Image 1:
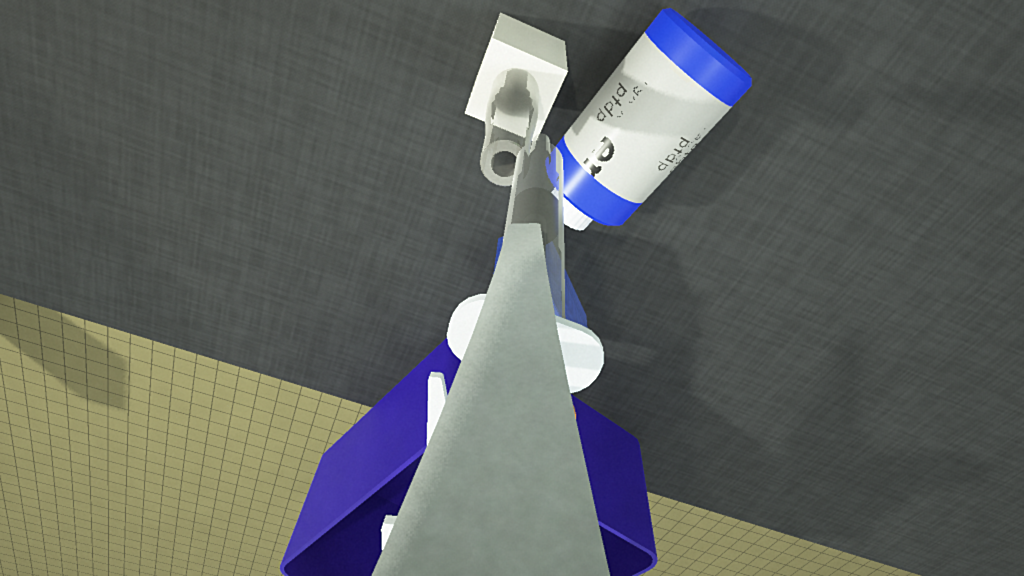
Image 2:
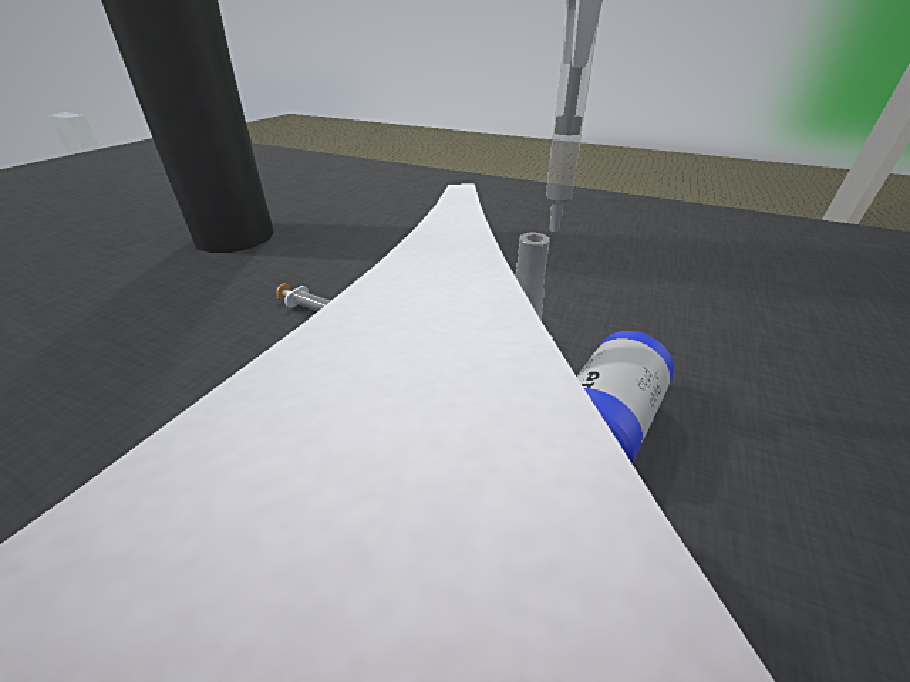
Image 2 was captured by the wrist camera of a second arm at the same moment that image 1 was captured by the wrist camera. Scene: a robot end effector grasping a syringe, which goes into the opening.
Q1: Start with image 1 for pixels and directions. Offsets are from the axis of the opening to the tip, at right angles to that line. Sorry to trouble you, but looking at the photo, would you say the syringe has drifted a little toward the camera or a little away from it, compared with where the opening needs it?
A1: toward
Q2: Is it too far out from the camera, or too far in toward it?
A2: Too far in toward the camera, 8 mm.
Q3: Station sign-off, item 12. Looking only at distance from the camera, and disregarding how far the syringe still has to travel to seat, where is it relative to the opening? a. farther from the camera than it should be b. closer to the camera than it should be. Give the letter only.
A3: b
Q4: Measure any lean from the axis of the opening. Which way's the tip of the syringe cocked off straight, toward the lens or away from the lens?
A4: Away
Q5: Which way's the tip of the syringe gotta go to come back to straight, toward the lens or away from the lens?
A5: Toward
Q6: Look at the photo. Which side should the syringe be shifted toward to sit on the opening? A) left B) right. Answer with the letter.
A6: A
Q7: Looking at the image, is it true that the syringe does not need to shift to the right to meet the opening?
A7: Yes
